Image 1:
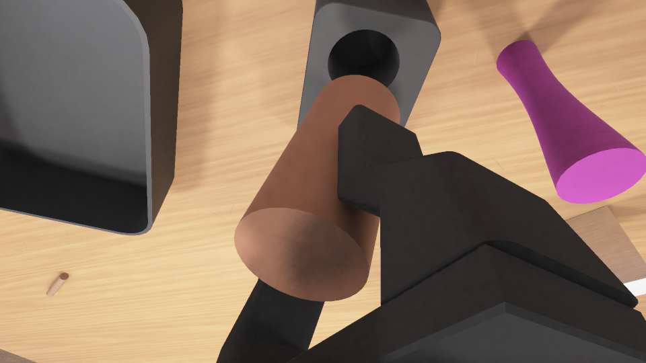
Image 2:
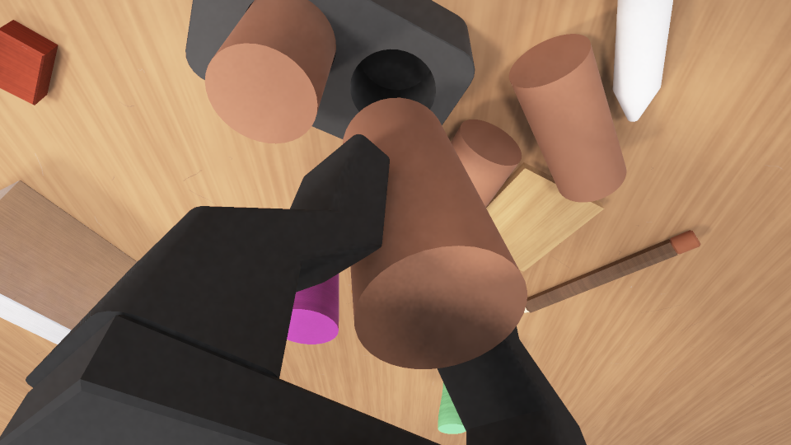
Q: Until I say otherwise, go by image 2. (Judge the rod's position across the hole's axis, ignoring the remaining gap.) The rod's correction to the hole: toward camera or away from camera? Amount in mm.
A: Away from camera, 3.5 mm.

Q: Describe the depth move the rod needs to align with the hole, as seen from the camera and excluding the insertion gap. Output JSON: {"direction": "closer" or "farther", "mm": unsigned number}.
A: {"direction": "farther", "mm": 3.5}

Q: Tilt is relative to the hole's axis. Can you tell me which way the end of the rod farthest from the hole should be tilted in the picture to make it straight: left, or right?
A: Left

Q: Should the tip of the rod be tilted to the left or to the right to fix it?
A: The tip should be tilted to the right.

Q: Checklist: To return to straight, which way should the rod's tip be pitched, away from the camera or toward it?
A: The tip should be pitched 11° toward the camera.

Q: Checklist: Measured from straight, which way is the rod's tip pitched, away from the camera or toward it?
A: The tip is pitched 11° away from the camera.

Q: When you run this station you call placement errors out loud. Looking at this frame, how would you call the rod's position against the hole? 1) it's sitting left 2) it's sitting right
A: 2

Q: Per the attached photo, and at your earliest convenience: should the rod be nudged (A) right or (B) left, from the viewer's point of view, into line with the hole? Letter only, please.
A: B

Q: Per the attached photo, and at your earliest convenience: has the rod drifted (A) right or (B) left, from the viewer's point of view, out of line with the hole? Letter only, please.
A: A
